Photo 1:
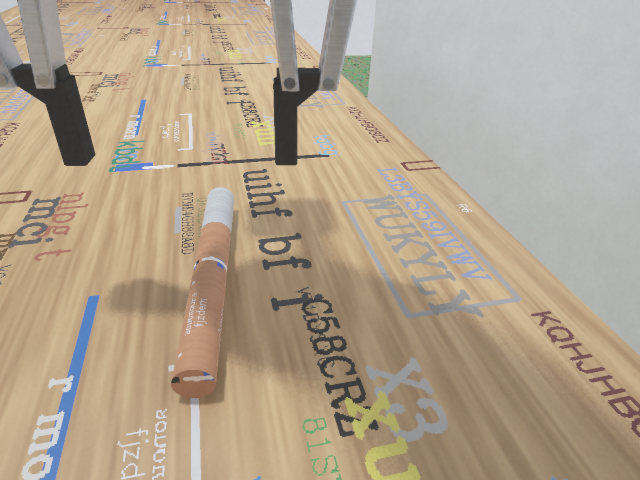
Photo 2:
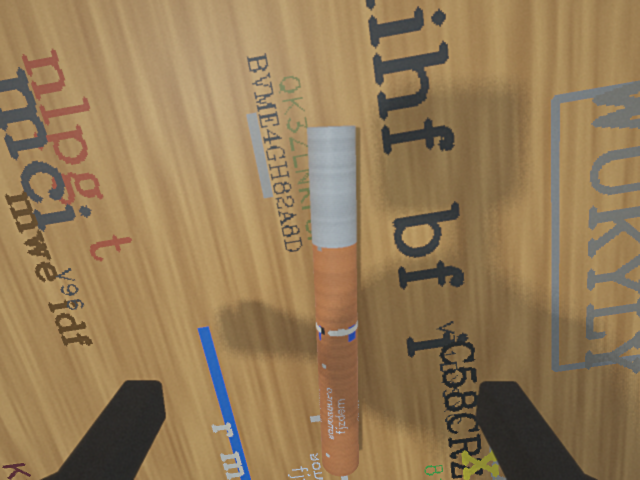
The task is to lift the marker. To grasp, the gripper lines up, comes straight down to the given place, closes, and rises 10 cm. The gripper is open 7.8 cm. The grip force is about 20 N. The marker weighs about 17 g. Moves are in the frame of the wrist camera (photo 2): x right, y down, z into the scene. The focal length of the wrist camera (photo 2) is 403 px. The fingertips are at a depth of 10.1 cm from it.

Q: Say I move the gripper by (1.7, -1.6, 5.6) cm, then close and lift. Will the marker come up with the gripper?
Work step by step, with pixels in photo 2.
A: Open fingertips: (263, 302) and (464, 302)
Their height above the table: 0.5 cm
Way in: clear.
The fingers overlap it by 1.1 cm from their tips.
Width at the pads: 1.6 cm
Once gripped, the pads press on it head-on.
Weight: about 17 g
Center of mass: (336, 314), 0.4 cm horizontally from the middle of where it's gripped
The pads can hold that.
Answer: Yes

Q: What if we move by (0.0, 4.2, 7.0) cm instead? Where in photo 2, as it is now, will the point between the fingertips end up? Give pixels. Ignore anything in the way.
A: (320, 433)

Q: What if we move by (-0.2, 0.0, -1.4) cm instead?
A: (312, 426)

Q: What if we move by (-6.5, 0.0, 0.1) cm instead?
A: (63, 398)
